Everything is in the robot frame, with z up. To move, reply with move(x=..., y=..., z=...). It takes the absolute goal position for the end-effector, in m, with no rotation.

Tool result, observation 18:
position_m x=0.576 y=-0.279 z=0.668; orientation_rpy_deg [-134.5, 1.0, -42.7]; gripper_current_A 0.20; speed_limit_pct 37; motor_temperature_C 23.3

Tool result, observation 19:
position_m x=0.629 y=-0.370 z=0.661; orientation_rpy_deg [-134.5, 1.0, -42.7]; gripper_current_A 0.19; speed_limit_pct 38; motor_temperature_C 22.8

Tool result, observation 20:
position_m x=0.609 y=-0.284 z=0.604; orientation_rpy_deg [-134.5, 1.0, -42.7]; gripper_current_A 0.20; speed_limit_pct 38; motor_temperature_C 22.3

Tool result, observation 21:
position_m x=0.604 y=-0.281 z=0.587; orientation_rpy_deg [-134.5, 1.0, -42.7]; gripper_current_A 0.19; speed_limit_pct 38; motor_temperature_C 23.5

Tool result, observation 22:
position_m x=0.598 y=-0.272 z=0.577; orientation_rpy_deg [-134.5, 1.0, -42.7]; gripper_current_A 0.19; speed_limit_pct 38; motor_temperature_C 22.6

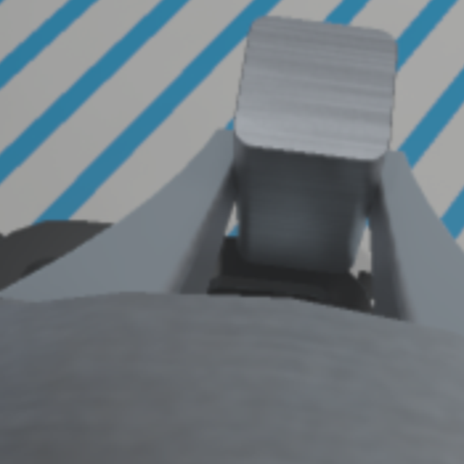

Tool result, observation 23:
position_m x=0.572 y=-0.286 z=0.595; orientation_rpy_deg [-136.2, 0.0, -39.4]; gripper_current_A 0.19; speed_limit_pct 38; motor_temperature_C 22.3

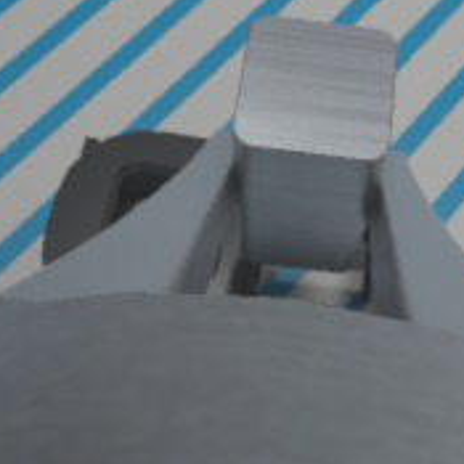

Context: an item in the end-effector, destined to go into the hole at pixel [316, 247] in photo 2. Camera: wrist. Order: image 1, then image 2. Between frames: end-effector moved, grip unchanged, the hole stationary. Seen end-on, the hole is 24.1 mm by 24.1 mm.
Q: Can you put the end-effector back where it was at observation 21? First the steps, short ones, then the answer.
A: Now at x=0.572 y=-0.286 z=0.595
Move by x=0.032 y=0.005 z=-0.008
x: 0.572 + 0.032 = 0.604
y: -0.286 + 0.005 = -0.281
z: 0.595 - 0.008 = 0.587
So: move(x=0.604, y=-0.281, z=0.587)

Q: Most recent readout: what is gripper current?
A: 0.19 A
